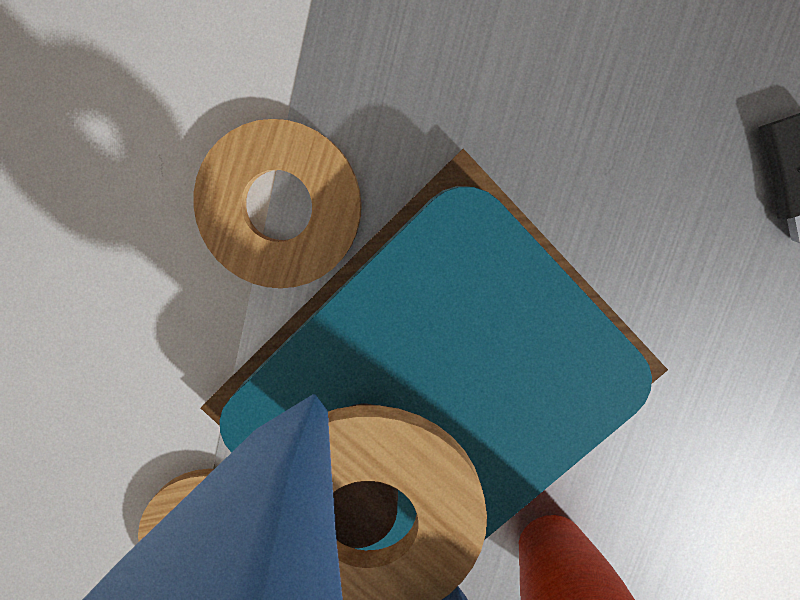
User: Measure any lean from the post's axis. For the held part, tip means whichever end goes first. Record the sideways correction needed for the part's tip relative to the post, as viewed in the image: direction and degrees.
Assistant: Right, 3°
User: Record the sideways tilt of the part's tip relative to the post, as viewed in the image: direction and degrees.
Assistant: Left, 3°
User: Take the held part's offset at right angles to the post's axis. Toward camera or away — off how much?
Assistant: 3 mm toward the camera.
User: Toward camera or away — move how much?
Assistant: 3 mm away from the camera.
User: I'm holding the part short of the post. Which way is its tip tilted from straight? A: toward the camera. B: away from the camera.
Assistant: A
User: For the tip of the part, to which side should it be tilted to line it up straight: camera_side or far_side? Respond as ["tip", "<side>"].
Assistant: ["tip", "far_side"]
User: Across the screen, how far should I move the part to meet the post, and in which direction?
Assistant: 3 mm to the left
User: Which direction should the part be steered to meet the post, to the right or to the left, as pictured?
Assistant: It should be steered to the left.
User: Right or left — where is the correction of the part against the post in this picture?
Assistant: Left
